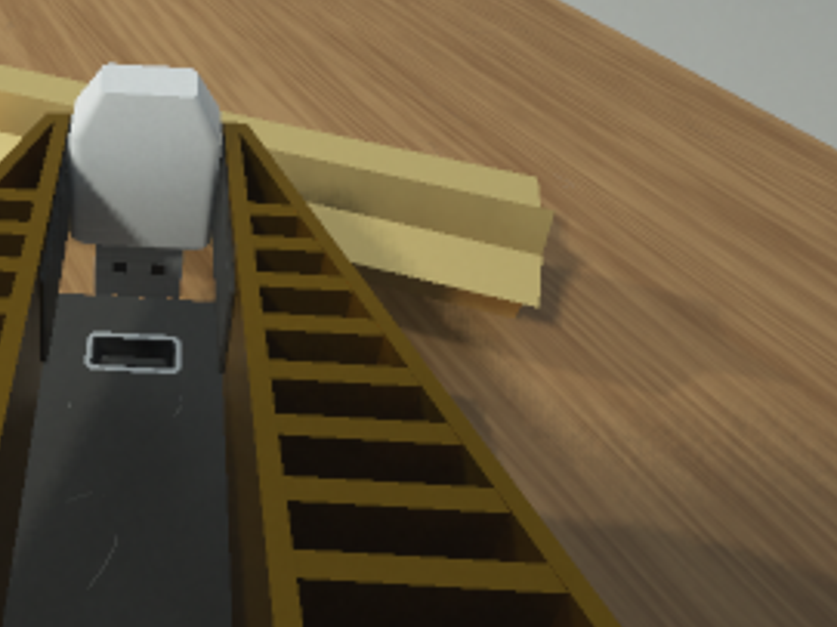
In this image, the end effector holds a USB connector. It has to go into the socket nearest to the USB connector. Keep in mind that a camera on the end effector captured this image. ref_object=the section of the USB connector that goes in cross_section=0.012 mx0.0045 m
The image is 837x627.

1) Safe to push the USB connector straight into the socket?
Yes. It's lined up and straight, so push it straight in.
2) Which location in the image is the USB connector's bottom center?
(137, 285)
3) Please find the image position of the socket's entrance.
(133, 352)
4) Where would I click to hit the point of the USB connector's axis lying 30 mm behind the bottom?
(147, 113)
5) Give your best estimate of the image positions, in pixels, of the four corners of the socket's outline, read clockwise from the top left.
(92, 335), (176, 340), (175, 369), (89, 364)
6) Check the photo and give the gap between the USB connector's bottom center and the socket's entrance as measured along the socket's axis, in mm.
14.0 mm
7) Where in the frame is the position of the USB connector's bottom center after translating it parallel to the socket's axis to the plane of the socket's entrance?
(133, 352)
